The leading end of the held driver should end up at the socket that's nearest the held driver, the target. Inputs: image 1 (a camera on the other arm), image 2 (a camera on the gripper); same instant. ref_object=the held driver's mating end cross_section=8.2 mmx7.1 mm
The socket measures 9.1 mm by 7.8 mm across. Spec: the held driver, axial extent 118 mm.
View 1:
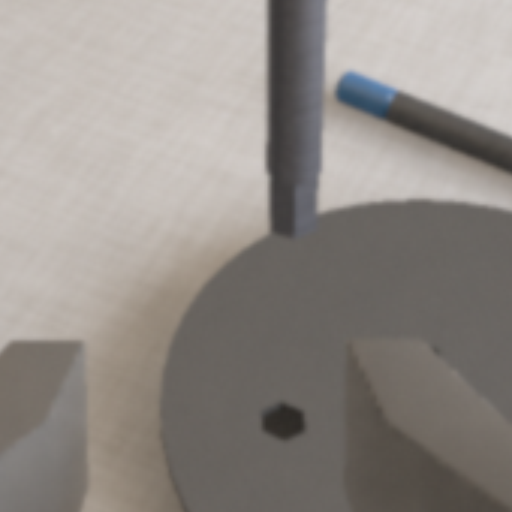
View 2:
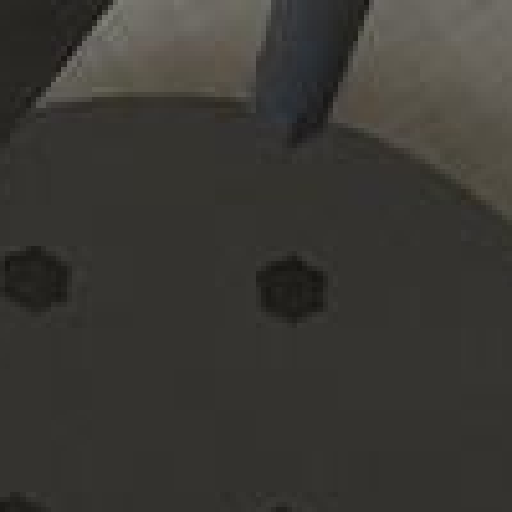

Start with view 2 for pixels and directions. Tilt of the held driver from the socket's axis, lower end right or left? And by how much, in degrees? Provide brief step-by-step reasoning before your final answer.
Lower end at (284, 114)
20 mm back along its center line: (311, 34)
If it were straight, that would be at (275, 32)
The difference has a component of 35.0 px right
At about 11.26 px/mm, that's 35.0 / 11.26 = 3.1 mm
Its back end leans asin(3.1 / 20) = 9° that way, so its lower end points left
Final answer: 9° left
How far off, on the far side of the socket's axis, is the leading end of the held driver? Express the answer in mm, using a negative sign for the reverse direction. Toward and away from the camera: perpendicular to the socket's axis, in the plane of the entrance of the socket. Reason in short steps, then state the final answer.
View 2: lower end at (284, 114), socket at (292, 289)
View 1: lower end at (292, 225), socket at (283, 421)
Let g be the gap along the axis, d the offset away from view 2's camera, and s the offset to the right in view 2
s ≈ 1.6 mm
In view 2 it looks 17.3 mm out along the axis: 0.3 g + 0.96 d - 0.01 s = 17.3
In view 1 it looks 29.3 mm out along the axis: 0.62 g - 0.59 d + 0.52 s = 29.3
Solving: g = 48.6 mm, d = 2.8 mm
Final answer: 2.8
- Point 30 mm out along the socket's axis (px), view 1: (301, 307)
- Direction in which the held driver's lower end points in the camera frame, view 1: [0.03, 0.79, 0.61]
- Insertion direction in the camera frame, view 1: [-0.05, 0.70, 0.71]
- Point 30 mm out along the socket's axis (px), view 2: (280, 207)
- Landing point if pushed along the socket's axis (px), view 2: (302, 264)
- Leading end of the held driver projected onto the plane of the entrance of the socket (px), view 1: (264, 423)
